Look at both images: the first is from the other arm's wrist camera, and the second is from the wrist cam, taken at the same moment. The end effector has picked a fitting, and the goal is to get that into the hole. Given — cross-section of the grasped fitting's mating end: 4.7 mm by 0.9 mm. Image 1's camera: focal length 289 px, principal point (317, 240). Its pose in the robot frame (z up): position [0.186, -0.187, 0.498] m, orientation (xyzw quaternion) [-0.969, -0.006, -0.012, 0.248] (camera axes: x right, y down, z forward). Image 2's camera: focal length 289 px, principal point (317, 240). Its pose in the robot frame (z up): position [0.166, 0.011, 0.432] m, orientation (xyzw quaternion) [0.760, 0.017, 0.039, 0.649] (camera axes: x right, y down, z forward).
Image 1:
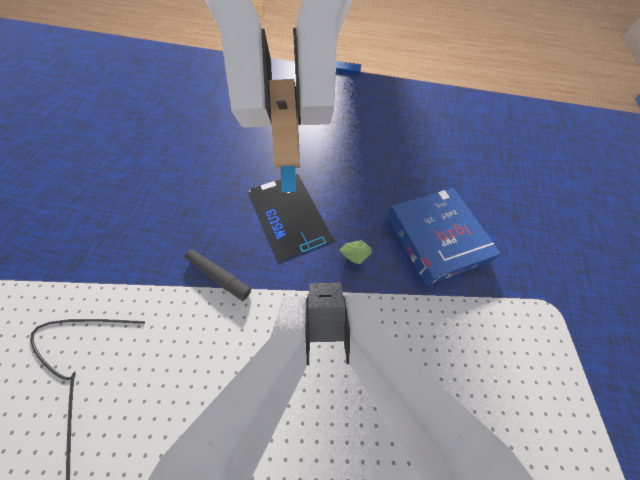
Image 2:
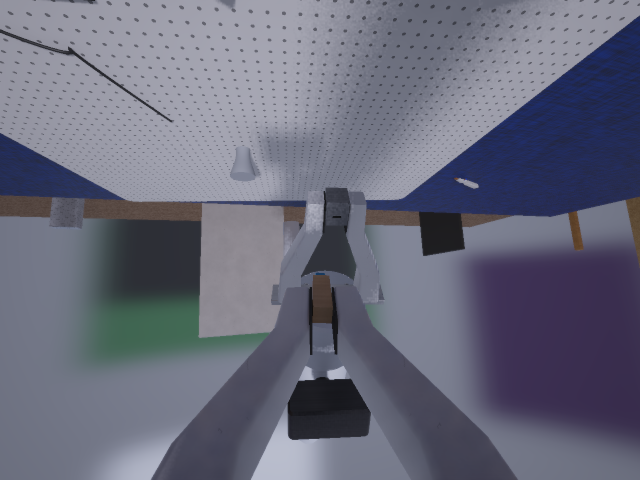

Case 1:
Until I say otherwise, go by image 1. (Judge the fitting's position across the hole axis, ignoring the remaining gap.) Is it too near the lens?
Yes
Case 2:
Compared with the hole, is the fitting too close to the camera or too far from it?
Too close
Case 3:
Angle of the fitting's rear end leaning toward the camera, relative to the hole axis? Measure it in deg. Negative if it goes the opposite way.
-19.6
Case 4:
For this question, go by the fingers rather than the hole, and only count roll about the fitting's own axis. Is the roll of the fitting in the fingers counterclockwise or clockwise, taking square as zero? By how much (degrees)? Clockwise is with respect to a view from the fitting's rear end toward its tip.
Hard to tell from this view: somewhere between 9.0° clockwise and 23.0° counterclockwise. I'd look again from closer, or from another side.
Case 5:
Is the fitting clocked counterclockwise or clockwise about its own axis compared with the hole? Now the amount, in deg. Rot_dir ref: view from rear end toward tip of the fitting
Hard to tell from this view: somewhere between 19.0° clockwise and 13.0° counterclockwise. I'd look again from closer, or from another side.
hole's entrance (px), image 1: (325, 296)
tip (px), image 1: (289, 191)
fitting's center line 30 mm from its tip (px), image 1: (283, 94)
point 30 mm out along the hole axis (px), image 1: (324, 220)
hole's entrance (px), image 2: (336, 217)
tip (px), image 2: (320, 273)
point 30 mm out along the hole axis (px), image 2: (341, 253)
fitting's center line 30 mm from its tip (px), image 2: (322, 311)
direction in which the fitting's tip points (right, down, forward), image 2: [-0.02, -0.38, 0.93]
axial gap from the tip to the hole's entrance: 41 mm
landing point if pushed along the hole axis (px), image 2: (317, 221)
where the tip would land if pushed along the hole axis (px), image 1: (295, 301)
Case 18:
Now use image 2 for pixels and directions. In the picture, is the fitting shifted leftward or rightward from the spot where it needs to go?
It's shifted leftward.
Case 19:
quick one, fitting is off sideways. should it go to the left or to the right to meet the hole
to the right
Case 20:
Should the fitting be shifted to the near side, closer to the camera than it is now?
Yes
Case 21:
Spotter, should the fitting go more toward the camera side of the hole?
Yes
